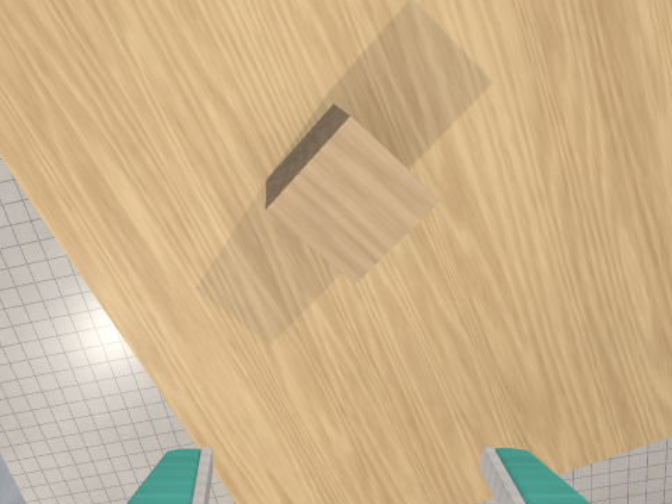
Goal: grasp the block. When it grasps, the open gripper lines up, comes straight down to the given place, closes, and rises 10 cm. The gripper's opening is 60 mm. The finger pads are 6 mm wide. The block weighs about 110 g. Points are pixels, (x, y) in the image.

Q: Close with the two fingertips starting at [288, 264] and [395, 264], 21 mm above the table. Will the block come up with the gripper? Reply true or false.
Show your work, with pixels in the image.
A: Way in: clear.
Between the pads: nothing. They close 3 mm to the side of it.
Answer: false
